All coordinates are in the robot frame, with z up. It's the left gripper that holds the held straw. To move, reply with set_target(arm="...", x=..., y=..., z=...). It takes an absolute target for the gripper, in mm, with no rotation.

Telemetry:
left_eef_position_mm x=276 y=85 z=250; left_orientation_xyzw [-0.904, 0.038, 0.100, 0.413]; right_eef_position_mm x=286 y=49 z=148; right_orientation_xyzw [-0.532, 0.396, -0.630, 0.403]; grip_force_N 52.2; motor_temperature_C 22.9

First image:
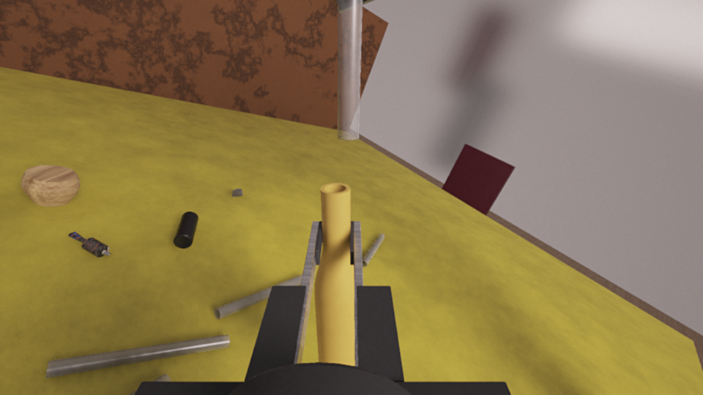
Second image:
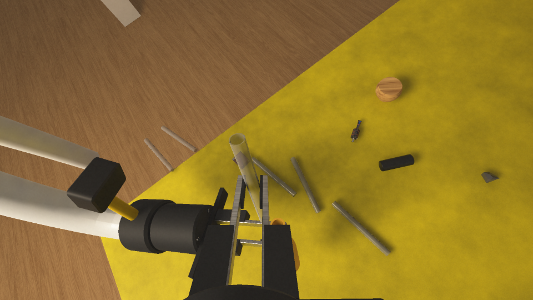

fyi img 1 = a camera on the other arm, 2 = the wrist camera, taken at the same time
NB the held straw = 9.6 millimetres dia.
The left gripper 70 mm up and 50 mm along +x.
set_target(arm="left", x=326, y=85, z=320)
